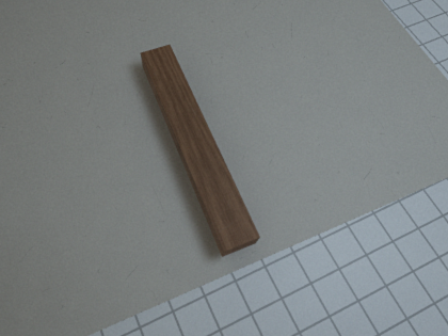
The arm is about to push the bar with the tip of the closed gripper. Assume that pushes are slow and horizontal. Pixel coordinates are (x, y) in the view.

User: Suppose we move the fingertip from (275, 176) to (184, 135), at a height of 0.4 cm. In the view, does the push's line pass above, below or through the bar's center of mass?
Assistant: Through it

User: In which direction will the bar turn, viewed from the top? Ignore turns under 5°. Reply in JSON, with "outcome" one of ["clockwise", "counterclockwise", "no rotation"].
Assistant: {"outcome": "no rotation"}
